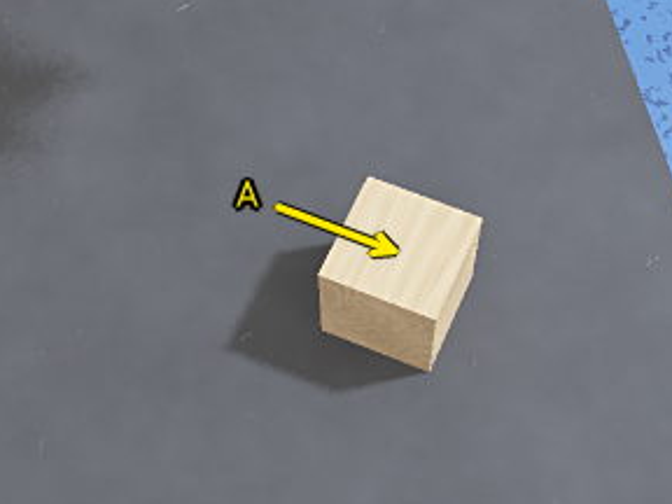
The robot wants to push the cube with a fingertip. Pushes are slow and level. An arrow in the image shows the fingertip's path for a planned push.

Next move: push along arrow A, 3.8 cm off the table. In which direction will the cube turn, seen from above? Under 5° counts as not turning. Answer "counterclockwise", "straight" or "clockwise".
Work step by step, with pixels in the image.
The push goes from (278, 207) to (393, 250).
In the image, it goes mostly right.
The center of mass is at (399, 275). Projected to the push's height, it's at (400, 265).
The push's line passes above the center of mass.
Pushing right, above the center of mass, turns it clockwise.
Answer: clockwise
